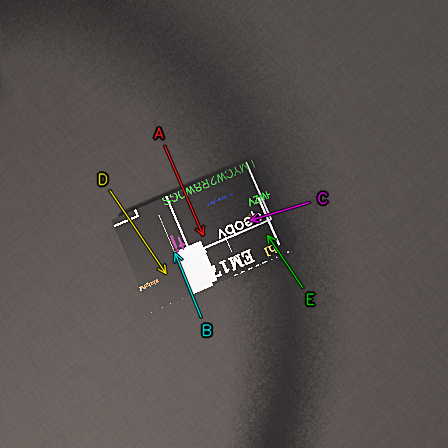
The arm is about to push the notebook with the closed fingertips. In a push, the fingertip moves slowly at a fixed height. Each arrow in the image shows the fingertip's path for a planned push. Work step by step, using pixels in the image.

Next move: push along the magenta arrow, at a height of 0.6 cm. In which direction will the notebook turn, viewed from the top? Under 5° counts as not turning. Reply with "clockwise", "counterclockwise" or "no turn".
Center of mass: (203, 235)
Path: (309, 202) to (250, 220)
The line of the push goes through the center of mass.
That leaves almost no lever to turn it.
Answer: no turn
